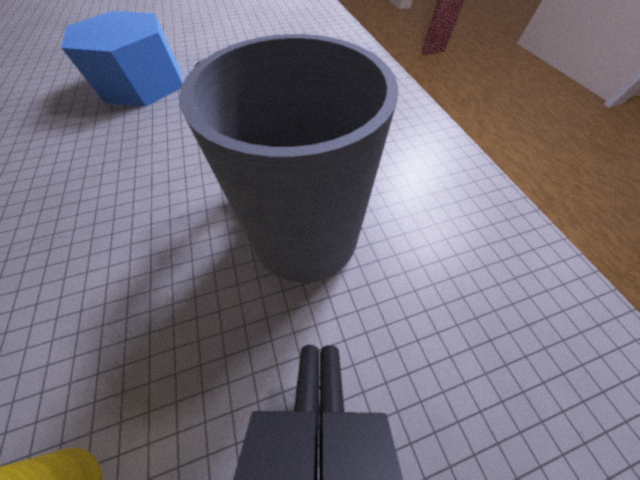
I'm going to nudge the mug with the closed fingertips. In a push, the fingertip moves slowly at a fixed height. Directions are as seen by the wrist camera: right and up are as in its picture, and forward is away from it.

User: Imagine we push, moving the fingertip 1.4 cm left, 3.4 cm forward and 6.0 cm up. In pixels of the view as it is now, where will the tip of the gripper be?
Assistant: (296, 232)

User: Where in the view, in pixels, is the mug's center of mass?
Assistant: (292, 183)

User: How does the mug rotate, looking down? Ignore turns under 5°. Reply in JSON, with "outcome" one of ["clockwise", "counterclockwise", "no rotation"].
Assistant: {"outcome": "no rotation"}

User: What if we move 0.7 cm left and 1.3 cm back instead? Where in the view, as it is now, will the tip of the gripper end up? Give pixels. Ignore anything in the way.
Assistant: (302, 380)

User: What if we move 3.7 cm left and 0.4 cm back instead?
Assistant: (233, 368)

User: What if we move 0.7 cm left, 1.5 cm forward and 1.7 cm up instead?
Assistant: (306, 314)

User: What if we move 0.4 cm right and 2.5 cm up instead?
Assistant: (329, 307)

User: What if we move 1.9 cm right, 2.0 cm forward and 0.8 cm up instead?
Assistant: (356, 329)

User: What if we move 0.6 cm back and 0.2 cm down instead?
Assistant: (319, 375)

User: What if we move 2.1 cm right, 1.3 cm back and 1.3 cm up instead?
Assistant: (372, 346)
